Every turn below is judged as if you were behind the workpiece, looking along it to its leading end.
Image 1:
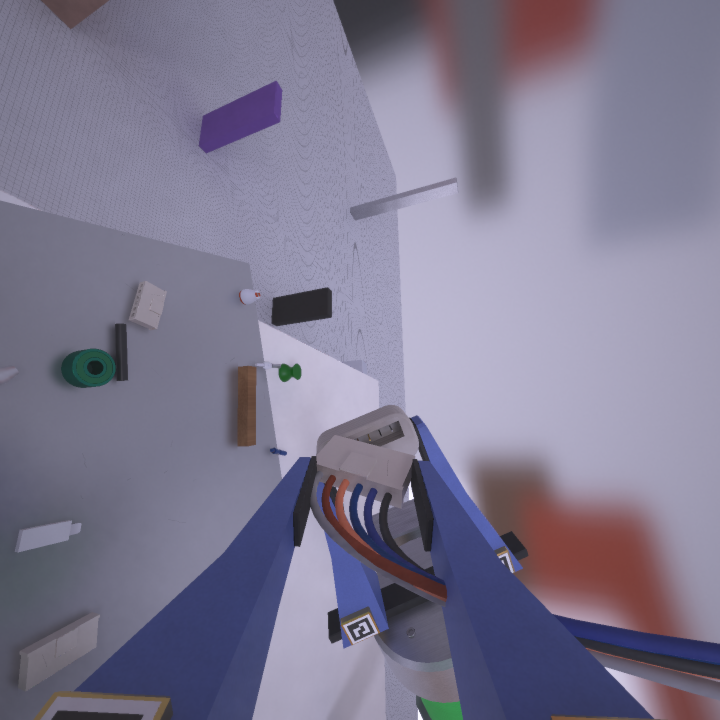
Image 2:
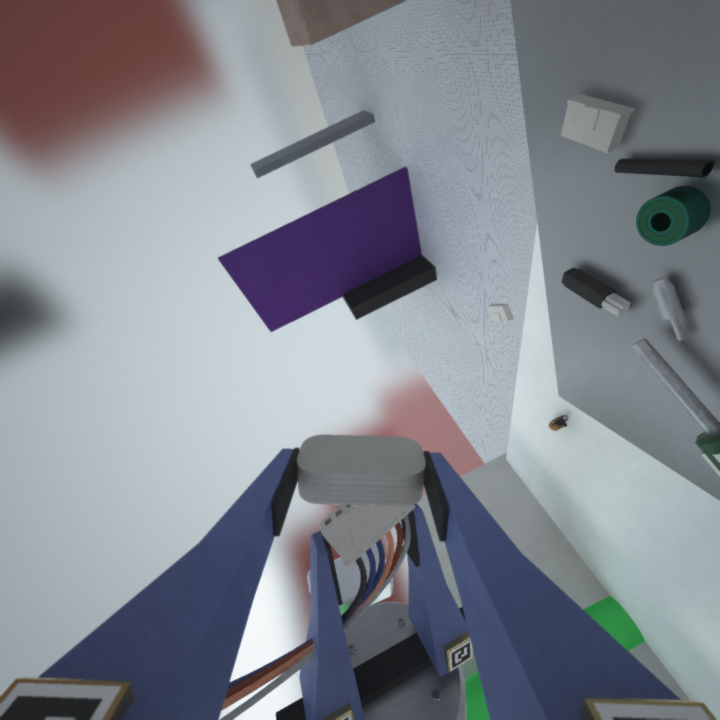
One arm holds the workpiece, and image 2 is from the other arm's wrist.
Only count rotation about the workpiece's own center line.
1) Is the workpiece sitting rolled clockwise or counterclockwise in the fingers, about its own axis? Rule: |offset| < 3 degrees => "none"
none
